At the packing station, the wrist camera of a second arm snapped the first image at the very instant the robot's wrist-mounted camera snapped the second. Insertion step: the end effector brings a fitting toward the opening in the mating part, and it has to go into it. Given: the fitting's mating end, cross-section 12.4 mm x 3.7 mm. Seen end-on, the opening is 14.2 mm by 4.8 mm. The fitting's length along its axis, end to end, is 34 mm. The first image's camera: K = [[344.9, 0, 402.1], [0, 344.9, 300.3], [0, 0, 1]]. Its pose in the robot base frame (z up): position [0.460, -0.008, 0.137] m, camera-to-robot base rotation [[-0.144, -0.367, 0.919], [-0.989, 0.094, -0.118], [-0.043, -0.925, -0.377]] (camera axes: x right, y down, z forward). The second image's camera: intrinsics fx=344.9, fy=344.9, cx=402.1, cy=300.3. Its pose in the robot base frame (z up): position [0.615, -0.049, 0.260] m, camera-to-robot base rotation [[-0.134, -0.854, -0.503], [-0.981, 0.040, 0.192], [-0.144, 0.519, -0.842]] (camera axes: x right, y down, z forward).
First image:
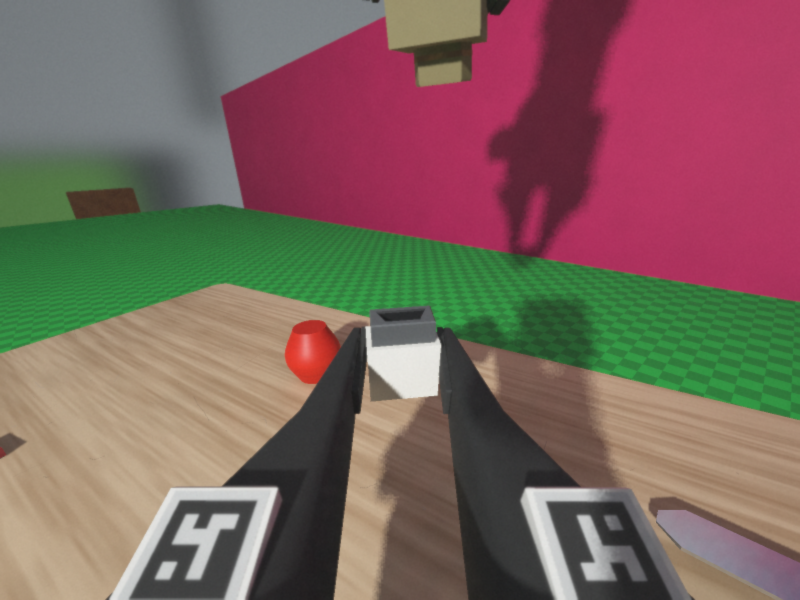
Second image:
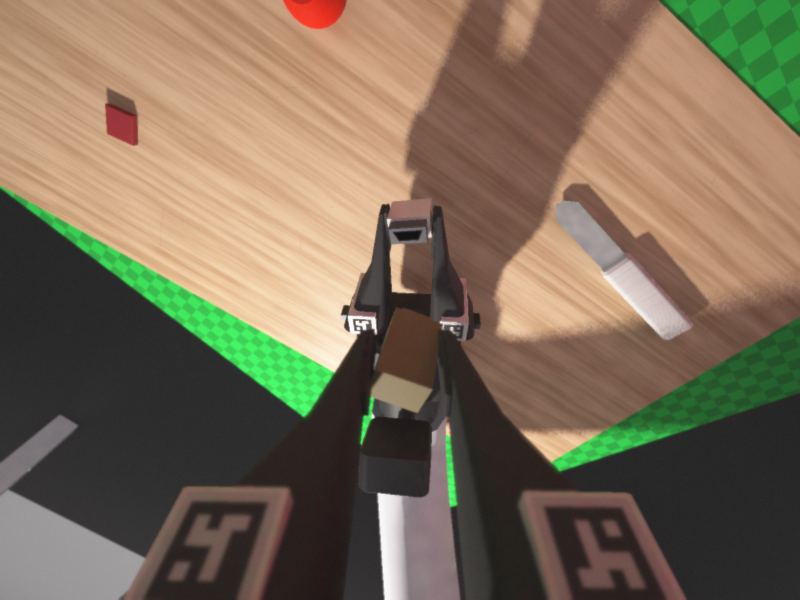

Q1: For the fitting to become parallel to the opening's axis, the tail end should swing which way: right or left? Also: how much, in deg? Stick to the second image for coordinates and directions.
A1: Right, 6 degrees

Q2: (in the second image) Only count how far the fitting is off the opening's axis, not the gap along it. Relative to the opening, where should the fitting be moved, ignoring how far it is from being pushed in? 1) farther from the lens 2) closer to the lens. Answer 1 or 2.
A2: 1

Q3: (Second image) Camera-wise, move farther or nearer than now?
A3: Farther

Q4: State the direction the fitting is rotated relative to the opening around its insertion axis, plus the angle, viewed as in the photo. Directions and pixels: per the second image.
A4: clockwise, 24°

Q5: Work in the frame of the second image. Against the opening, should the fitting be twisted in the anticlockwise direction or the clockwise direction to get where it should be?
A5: anticlockwise

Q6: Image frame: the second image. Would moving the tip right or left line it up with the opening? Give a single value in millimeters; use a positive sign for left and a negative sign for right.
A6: 8.7

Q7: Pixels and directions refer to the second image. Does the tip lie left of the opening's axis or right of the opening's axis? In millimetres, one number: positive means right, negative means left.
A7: 8.7

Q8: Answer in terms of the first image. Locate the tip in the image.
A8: (441, 84)

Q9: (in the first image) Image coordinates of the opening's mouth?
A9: (401, 315)

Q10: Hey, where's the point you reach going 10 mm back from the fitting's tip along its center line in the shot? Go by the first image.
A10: (439, 25)

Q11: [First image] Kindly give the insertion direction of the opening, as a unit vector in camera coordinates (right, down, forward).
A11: [0.00, 0.86, 0.52]

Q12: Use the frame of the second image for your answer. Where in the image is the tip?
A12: (416, 316)

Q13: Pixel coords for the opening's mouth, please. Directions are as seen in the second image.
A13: (408, 235)

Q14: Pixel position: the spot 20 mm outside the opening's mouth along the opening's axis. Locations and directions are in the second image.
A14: (404, 257)

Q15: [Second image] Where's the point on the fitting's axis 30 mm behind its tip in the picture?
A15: (400, 380)

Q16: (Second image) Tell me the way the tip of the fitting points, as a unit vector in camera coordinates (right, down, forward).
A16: [0.20, -0.64, 0.74]

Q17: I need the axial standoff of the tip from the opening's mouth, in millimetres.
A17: 59.3 mm

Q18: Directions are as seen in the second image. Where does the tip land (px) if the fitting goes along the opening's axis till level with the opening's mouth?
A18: (425, 236)

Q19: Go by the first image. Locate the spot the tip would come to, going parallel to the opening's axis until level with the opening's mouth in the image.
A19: (430, 314)
